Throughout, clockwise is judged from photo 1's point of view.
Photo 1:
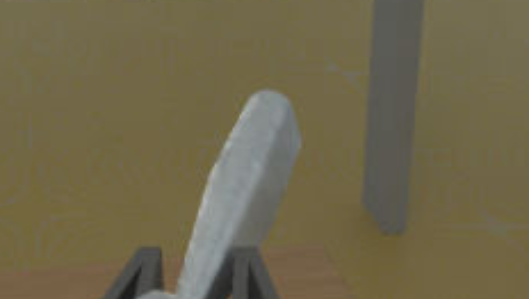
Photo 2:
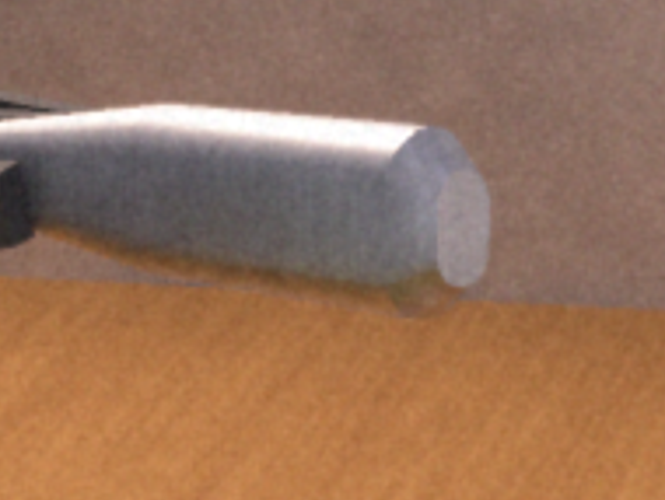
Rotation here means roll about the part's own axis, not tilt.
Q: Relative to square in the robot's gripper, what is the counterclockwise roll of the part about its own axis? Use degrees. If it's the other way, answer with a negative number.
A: 15

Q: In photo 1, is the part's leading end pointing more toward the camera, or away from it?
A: Away

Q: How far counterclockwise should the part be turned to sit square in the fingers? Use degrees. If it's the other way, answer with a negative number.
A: -15
